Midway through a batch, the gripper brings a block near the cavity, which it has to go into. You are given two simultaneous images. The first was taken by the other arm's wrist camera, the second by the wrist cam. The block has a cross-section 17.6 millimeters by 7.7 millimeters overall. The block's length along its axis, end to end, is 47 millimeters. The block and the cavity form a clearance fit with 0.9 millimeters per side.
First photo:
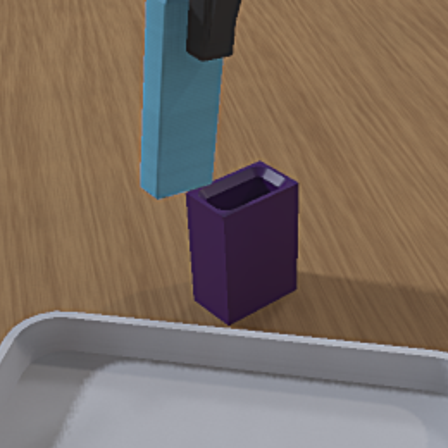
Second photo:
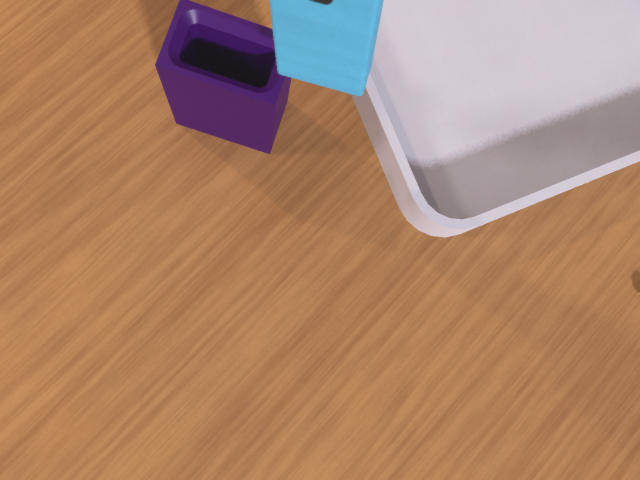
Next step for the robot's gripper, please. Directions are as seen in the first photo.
Tilt the block's back end 7.5° left and 2.1° toward the camera, pivoting on its tip. Shift the block 17.0 mm right and 11.6 mm away from the camera. Then slide it straight in.
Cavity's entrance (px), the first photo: (242, 187)
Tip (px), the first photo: (176, 187)
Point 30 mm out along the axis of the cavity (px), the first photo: (239, 78)
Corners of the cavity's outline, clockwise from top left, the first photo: (202, 193), (258, 168), (281, 182), (225, 207)
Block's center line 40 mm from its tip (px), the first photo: (186, 24)
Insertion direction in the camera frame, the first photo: [0.00, 0.72, 0.70]
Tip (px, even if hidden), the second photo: (324, 70)
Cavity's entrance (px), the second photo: (227, 51)
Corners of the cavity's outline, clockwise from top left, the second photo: (190, 15), (279, 46), (265, 86), (175, 56)
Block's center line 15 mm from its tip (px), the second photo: (325, 26)
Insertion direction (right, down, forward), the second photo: [-0.12, 0.15, 0.98]
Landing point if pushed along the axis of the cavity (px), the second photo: (319, 86)
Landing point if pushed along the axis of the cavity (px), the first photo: (178, 213)
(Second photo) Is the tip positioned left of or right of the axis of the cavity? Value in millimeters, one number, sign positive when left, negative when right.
-19.9
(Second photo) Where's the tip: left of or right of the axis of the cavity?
Right
